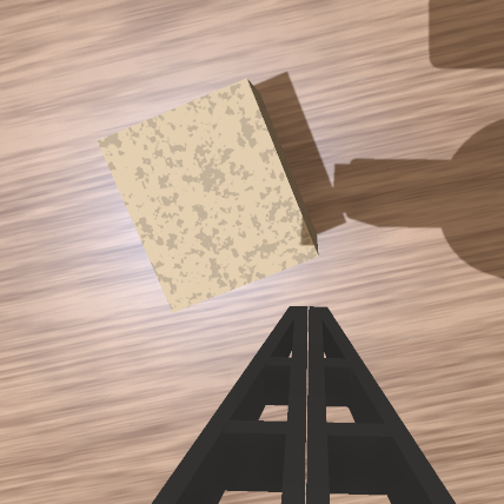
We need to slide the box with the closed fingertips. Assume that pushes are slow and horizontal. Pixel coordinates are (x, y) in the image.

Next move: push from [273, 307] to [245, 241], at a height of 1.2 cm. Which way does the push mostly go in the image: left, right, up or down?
up

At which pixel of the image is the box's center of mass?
[220, 193]

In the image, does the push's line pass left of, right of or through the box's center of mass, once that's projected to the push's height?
Through it

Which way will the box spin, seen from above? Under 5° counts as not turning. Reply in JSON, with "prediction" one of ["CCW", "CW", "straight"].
{"prediction": "straight"}
